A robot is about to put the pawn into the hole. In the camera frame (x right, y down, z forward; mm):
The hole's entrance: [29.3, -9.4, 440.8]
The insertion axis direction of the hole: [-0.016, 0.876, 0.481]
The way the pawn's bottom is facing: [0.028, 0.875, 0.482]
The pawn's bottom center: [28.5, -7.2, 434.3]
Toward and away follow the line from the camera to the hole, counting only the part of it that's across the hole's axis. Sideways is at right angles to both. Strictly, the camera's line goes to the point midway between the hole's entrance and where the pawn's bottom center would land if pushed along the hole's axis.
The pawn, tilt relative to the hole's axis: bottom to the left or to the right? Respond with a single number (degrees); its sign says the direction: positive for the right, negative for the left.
3
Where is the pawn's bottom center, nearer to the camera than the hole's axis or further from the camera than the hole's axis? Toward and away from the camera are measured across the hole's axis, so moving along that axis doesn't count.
Nearer
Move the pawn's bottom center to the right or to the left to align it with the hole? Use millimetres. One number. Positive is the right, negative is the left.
0.3
